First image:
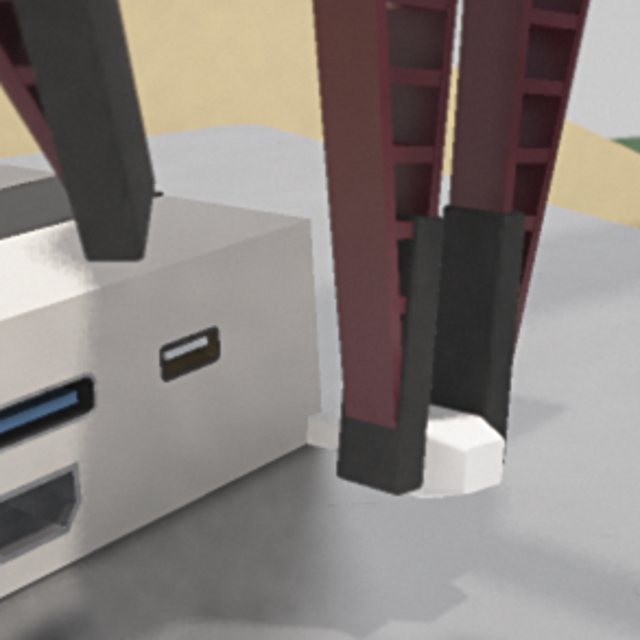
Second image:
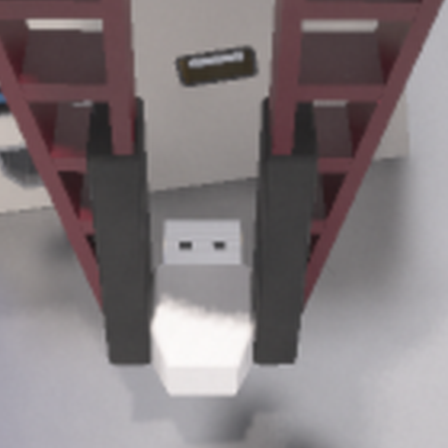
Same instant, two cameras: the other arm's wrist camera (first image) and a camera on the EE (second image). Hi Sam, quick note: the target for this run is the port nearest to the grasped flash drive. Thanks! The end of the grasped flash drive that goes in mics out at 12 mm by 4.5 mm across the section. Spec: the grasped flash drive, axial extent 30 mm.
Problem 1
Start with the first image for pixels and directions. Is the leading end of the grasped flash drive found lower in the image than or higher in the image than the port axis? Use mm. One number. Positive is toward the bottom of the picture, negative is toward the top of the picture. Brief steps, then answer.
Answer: Tip at (331, 423), port at (190, 353)
Gap along the axis ≈ 35.3 mm
Pushed straight in, it lands at (178, 381)
Its miss has a component of 30.4 px toward the bottom of the picture
Scale that way ≈ 5.82 px/mm
Offset = 30.4 / 5.82 = 5.2 mm
=> 5.2
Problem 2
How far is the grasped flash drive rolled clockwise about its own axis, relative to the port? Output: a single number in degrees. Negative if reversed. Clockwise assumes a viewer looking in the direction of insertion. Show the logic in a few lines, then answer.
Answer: Across its tip, its midline runs from (330, 437) to (332, 410)
Matched to the port, that would run from (332, 437) to (330, 410)
So it's rolled about 11° clockwise
=> 11
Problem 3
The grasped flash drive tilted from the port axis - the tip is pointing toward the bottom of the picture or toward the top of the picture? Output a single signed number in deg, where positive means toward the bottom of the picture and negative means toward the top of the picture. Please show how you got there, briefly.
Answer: Tip at (331, 423)
20 mm back along its center line: (431, 451)
If it were straight, that would be at (431, 451)
The difference has a component of 0.0 px toward the top of the picture
At about 6.74 px/mm, that's 0.0 / 6.74 = 0.0 mm
Its back end leans asin(0.0 / 20) = 0° that way
=> 0
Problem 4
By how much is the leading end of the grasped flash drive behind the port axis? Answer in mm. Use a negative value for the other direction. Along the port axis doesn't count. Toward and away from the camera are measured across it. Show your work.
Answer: The first image: tip at (331, 423), port at (190, 353)
The second image: tip at (202, 229), port at (216, 66)
Let g be the gap along the axis, d the offset away from the first image's camera, and s the offset downward in the first image
s ≈ 5.2 mm
In the first image it looks 24.4 mm out along the axis: 0.71 g + 0.7 d - 0.01 s = 24.4
In the second image it looks -2.6 mm across the axis (right is positive): 0.95 d - 0.32 s = -2.6
Solving: g = 35.4 mm, d = -1.0 mm
=> -1.0
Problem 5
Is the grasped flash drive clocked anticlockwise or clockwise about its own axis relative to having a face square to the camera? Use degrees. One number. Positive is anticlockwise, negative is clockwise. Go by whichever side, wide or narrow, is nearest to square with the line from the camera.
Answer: 18
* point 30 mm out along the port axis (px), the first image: (319, 386)
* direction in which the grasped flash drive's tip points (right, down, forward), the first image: [-0.79, -0.11, 0.60]
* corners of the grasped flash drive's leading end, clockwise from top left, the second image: (164, 218), (240, 219), (240, 239), (165, 239)
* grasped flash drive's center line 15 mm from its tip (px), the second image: (202, 301)
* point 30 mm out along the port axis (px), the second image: (218, 184)
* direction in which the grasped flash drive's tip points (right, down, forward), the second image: [-0.01, -0.77, 0.64]
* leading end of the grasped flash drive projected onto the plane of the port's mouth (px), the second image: (202, 88)
